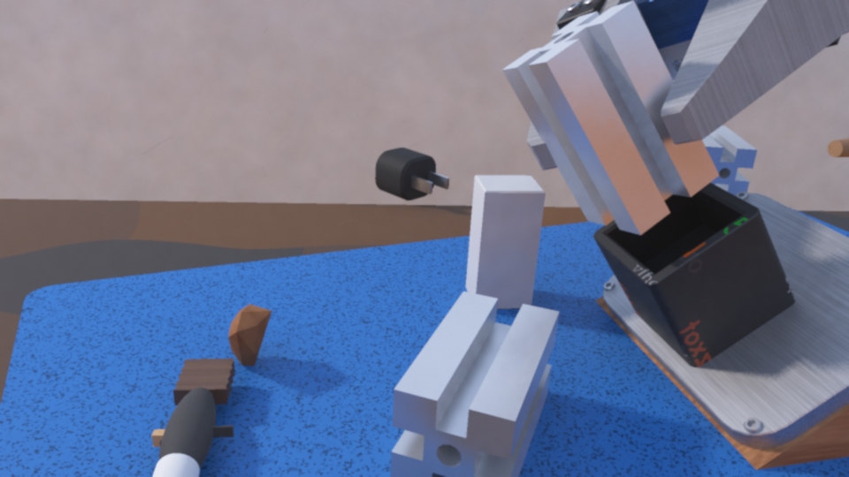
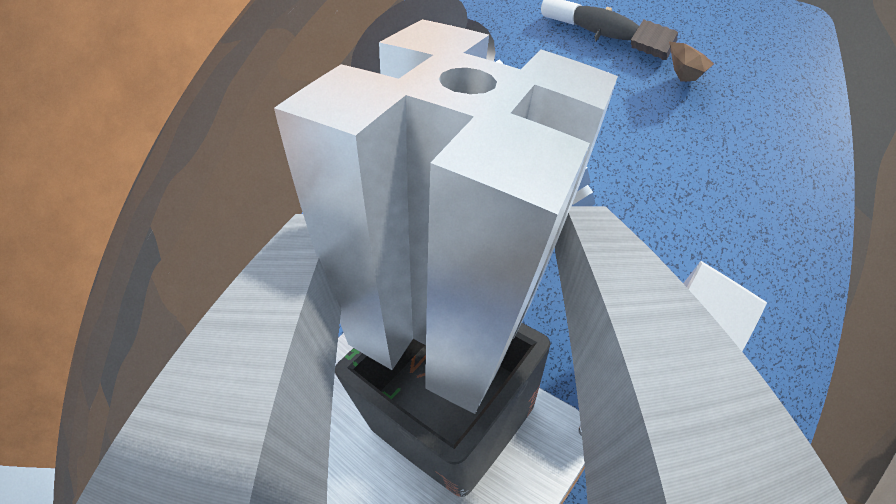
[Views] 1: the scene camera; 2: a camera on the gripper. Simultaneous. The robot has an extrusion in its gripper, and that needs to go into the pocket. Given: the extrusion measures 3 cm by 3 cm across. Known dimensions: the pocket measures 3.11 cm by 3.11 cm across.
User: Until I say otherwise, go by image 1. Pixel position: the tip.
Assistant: (649, 199)
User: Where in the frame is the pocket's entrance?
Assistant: (669, 223)
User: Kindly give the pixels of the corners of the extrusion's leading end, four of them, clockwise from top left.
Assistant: (587, 220), (657, 168), (719, 175), (640, 235)
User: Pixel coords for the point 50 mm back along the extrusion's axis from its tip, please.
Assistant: (574, 57)
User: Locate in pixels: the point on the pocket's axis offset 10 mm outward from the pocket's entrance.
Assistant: (657, 199)
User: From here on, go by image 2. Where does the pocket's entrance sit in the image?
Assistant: (442, 357)
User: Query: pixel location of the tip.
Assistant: (444, 323)
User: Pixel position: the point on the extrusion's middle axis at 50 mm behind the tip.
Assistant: (463, 126)
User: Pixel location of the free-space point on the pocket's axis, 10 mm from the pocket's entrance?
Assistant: (438, 333)
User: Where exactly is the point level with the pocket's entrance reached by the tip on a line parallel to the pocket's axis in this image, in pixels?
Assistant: (447, 350)
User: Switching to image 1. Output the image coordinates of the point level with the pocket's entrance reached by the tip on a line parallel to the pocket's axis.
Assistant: (663, 227)
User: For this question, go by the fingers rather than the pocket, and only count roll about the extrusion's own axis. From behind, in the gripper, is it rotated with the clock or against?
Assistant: with
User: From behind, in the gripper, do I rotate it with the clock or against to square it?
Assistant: against
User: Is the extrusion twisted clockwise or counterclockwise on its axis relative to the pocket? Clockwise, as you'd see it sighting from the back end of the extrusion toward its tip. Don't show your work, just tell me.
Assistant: counterclockwise
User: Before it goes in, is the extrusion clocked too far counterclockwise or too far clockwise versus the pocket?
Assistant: counterclockwise
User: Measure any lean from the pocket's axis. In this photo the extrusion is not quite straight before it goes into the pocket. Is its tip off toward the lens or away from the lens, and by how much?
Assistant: Toward the lens, 10°
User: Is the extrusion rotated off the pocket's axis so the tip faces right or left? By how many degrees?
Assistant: right, 1°
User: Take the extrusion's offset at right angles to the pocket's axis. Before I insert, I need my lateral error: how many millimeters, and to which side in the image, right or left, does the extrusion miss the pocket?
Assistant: 2 mm, left
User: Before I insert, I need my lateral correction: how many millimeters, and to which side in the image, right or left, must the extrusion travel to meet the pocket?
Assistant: 2 mm, right
